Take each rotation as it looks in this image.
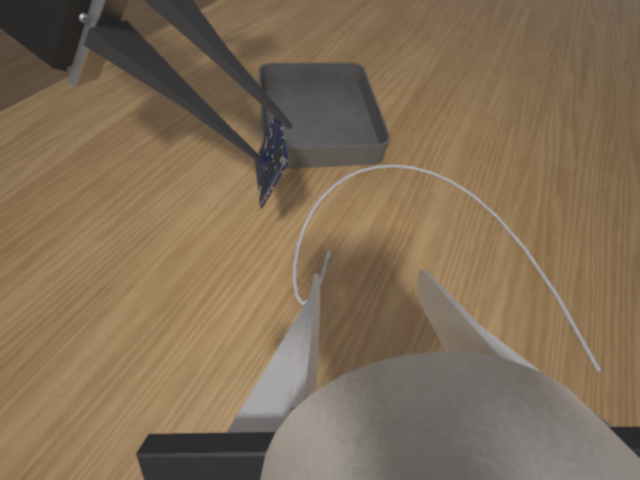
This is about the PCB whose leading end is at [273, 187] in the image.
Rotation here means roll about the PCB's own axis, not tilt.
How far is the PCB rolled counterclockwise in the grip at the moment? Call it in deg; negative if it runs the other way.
15
